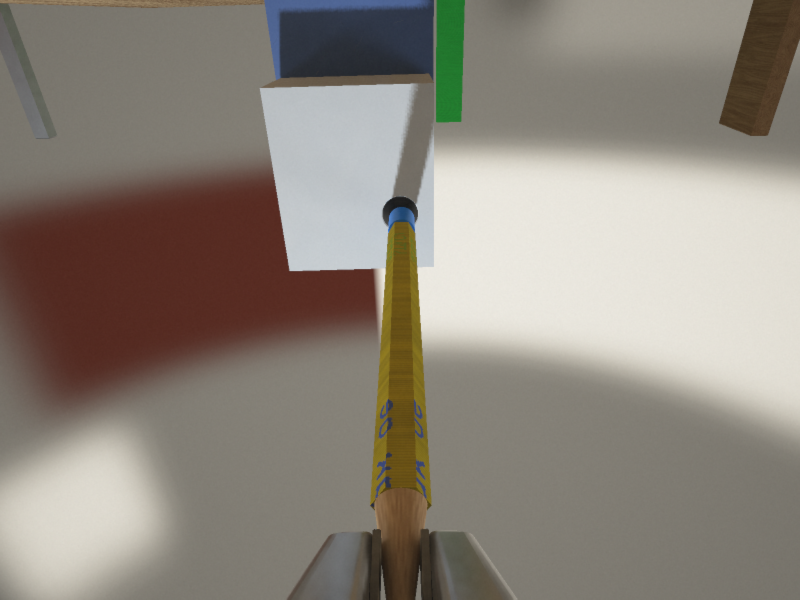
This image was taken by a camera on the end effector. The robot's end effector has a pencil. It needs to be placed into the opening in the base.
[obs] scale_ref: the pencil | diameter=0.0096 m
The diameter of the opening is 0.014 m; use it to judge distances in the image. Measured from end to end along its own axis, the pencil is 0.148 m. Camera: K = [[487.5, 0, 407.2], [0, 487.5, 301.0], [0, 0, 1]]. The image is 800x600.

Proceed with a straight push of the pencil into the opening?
Yes. It's lined up and straight, so slide it straight in.
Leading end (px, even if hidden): (401, 218)
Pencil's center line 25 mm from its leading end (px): (401, 245)
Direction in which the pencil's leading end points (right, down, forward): [-0.01, -0.50, 0.86]
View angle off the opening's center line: 19.9°
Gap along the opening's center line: 6 mm
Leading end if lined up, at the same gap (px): (400, 219)
